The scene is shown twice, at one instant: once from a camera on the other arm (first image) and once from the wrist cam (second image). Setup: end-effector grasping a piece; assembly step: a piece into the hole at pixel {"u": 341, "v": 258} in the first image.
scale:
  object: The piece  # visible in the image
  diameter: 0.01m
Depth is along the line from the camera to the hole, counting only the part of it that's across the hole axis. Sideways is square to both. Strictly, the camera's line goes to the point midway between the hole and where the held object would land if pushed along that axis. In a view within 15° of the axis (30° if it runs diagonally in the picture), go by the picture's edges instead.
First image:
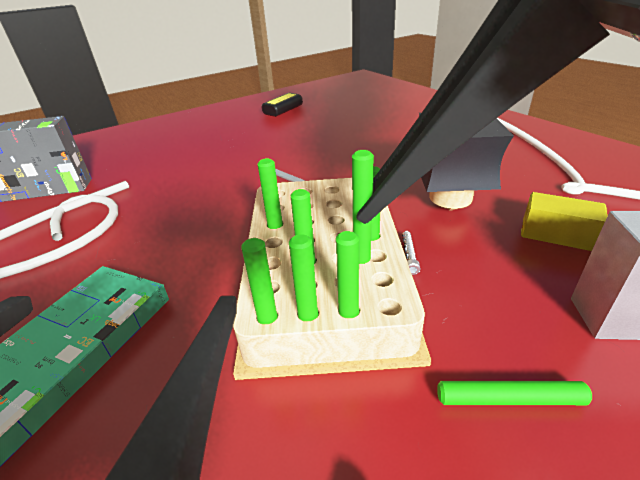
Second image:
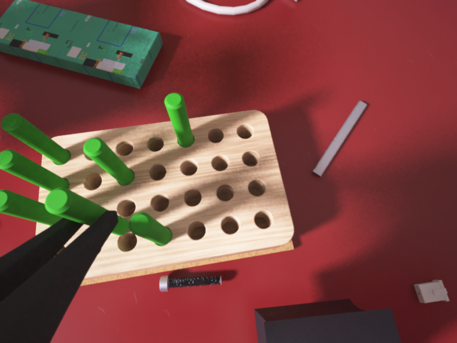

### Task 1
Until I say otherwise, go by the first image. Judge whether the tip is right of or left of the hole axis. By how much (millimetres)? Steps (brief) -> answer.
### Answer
Tip at (361, 260), hole at (341, 258)
Gap along the axis ≈ 0.1 mm
Pushed straight in, it lands at (361, 260)
Its miss has a component of 20.2 px right
Scale that way ≈ 1.78 px/mm
Offset = 20.2 / 1.78 = 11.3 mm
Answer: 11.3 mm right
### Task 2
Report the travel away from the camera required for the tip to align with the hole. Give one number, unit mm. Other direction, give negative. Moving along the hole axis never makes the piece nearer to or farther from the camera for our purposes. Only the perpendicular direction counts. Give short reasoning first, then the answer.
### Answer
The first image: tip at (361, 260), hole at (341, 258)
The second image: tip at (121, 227), hole at (126, 207)
Let g be the gap along the axis, d the offset away from the first image's camera, and s the offset to the right in the first image
s ≈ 11.4 mm
In the first image it looks -1.4 mm out along the axis: 0.78 g + 0.63 d - 0.02 s = -1.4
In the second image it looks -4.3 mm out along the axis: 0.4 g - 0.76 d - 0.52 s = -4.3
Solving: g = 0.2 mm, d = -2.1 mm
Answer: 2.1
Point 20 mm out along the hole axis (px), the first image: (340, 229)
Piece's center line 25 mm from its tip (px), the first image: (362, 223)
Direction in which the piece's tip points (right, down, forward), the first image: [0.06, 0.81, 0.59]
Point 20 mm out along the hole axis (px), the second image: (113, 199)
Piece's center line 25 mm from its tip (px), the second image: (103, 219)
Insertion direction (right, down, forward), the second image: [-0.01, 0.35, 0.94]
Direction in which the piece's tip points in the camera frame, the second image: [-0.01, 0.35, 0.94]
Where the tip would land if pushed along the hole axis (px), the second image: (121, 227)
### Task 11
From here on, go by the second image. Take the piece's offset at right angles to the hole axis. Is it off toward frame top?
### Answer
No
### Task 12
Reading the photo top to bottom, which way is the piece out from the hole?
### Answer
Toward the bottom
